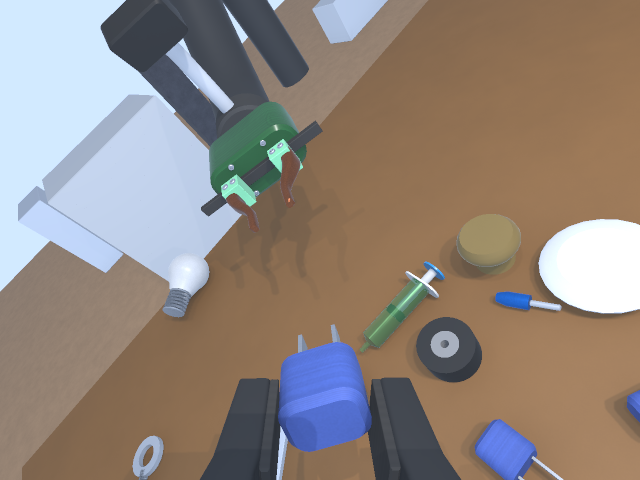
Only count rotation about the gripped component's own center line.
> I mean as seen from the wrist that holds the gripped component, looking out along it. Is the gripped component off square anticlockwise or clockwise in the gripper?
Anticlockwise
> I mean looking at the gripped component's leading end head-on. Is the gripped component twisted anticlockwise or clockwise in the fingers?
Clockwise
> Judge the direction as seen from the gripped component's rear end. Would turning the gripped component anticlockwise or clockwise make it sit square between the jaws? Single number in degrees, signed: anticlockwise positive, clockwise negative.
-19
